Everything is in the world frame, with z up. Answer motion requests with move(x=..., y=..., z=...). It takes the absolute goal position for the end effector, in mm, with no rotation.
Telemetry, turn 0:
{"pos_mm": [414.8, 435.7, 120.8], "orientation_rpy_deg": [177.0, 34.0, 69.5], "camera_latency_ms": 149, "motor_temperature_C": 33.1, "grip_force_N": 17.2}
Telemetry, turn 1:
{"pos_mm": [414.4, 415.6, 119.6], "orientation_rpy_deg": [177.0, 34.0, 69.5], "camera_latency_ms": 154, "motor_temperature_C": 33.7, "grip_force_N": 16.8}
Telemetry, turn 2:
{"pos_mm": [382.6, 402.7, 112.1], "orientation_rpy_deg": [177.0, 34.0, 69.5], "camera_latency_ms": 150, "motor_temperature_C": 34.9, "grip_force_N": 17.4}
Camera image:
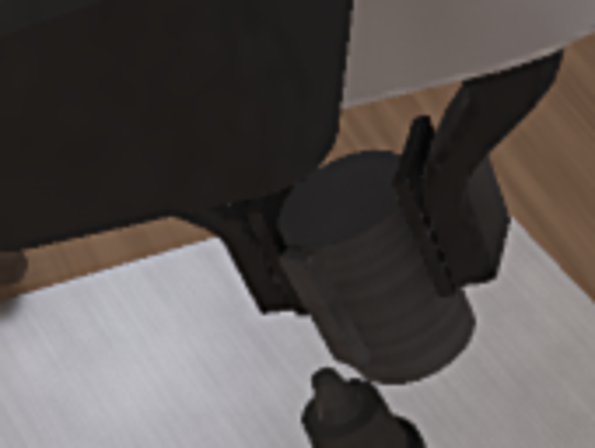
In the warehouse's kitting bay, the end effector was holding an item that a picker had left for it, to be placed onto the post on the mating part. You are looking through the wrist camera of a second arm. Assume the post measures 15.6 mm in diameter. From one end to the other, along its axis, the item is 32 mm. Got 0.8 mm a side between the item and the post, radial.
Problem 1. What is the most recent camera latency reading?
150 ms
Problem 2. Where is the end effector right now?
[382.6, 402.7, 112.1]
